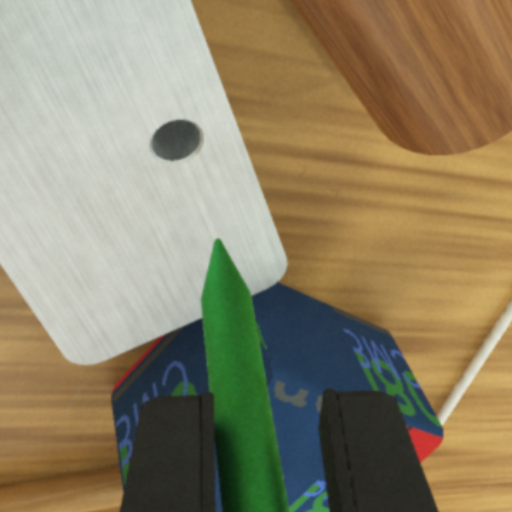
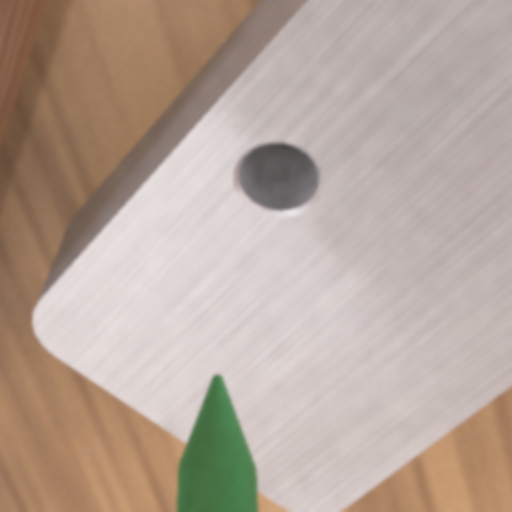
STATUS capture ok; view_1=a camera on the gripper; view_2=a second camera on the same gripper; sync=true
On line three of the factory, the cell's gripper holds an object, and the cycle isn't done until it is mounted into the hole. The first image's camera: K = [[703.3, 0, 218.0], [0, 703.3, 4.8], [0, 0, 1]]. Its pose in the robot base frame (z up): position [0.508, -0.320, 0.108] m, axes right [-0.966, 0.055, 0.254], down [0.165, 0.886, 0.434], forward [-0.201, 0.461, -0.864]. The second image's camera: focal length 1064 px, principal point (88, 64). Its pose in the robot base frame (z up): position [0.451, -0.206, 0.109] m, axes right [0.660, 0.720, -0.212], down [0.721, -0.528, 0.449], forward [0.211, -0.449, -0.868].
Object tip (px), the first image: (217, 240)
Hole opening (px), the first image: (176, 142)
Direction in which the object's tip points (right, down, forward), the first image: [-0.11, -0.46, 0.88]
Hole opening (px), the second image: (278, 180)
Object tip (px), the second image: (217, 377)
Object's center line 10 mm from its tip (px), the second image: (217, 484)
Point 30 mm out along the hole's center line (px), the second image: (255, 391)
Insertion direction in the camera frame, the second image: [0.21, -0.45, 0.87]
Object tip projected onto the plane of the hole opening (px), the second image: (244, 198)
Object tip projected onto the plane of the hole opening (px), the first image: (175, 121)

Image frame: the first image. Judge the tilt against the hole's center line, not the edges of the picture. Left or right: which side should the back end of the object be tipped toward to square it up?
Right

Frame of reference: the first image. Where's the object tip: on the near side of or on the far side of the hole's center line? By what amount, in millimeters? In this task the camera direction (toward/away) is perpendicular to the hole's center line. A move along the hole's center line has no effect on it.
Near side, 4.1 mm

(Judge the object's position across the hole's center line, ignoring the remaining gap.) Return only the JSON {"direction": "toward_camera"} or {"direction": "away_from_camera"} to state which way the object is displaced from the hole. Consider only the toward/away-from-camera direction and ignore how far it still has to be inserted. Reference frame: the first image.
{"direction": "toward_camera"}
